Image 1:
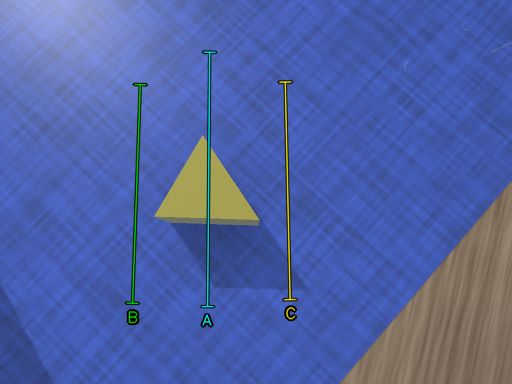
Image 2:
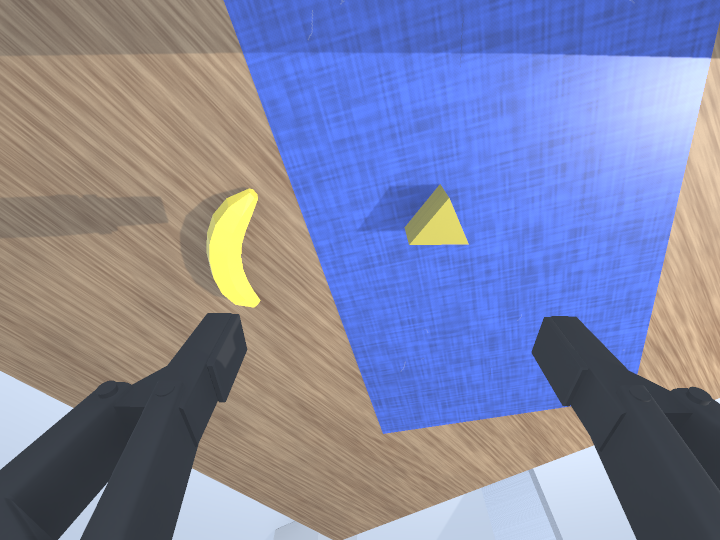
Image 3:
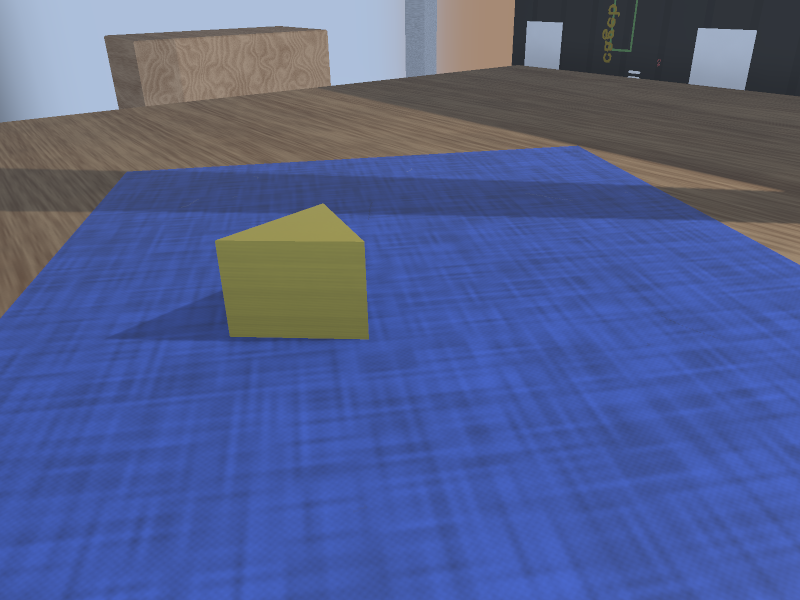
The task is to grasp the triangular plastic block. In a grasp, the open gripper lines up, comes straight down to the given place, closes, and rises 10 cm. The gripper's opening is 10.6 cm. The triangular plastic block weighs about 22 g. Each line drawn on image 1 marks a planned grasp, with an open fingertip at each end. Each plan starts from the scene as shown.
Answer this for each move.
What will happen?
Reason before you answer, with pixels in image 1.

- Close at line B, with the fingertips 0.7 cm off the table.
Open fingertips: (140, 84) and (132, 303)
Way in: clear.
Between the pads: nothing. They close 0.6 cm to the side of it.
Answer: The fingers miss it, and close on air.

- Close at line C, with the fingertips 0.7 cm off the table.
Open fingertips: (285, 82) and (290, 299)
Way in: clear.
Between the pads: nothing. They close 0.5 cm to the side of it.
Answer: The fingers miss it, and close on air.
